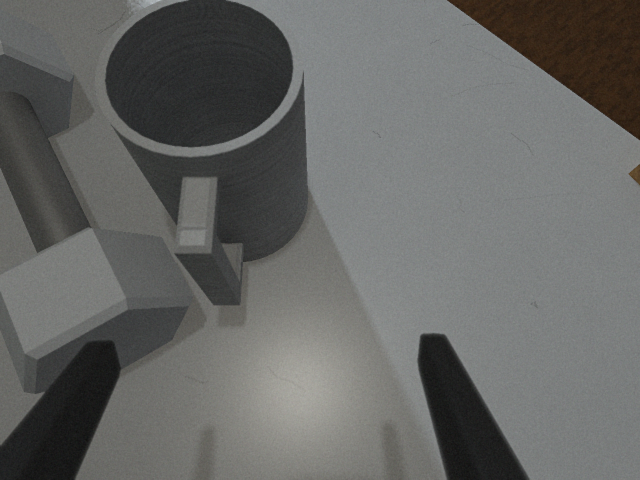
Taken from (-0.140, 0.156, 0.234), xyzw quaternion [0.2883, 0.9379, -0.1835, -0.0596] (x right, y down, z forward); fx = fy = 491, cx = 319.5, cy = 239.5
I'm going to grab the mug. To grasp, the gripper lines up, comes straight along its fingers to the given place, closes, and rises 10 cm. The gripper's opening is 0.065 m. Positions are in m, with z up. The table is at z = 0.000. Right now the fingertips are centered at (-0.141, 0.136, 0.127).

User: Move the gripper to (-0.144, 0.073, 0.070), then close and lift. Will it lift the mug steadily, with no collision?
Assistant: Yes

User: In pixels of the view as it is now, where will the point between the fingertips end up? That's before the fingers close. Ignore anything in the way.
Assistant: (198, 228)

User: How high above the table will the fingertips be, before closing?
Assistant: 0.070 m
